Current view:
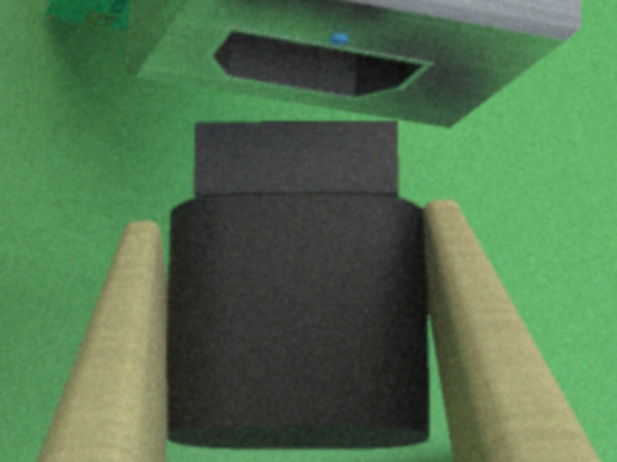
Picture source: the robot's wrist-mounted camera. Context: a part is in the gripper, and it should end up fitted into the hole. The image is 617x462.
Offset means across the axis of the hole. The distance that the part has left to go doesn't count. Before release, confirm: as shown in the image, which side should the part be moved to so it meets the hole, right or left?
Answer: Right
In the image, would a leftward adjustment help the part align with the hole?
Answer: No
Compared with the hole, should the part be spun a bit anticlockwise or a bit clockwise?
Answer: clockwise
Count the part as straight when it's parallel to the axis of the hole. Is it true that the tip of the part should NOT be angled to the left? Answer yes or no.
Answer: yes
